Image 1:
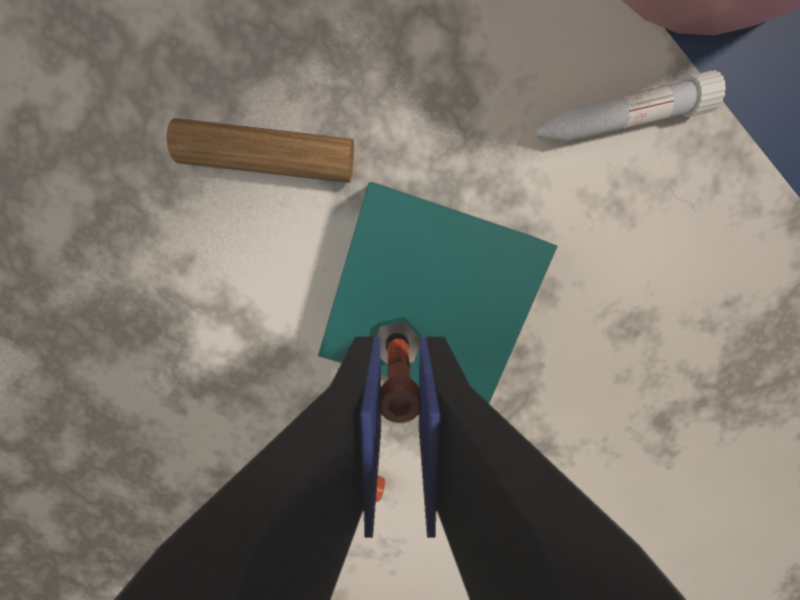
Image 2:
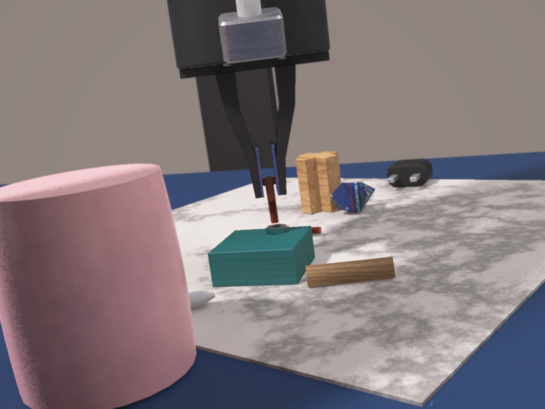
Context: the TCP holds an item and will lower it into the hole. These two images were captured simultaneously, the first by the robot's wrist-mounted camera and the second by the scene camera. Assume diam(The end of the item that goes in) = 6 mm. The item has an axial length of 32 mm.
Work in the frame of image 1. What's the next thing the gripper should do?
It's lined up and straight, so guide it straight in.
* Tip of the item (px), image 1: (397, 348)
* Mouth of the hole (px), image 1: (396, 344)
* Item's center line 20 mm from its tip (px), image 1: (399, 380)
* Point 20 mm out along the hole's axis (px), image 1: (397, 375)
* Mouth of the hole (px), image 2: (275, 226)
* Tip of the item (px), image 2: (274, 222)
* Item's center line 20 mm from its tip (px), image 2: (270, 194)
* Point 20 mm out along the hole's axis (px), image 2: (272, 197)
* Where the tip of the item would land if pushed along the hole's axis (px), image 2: (275, 226)
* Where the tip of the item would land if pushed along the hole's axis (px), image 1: (397, 344)
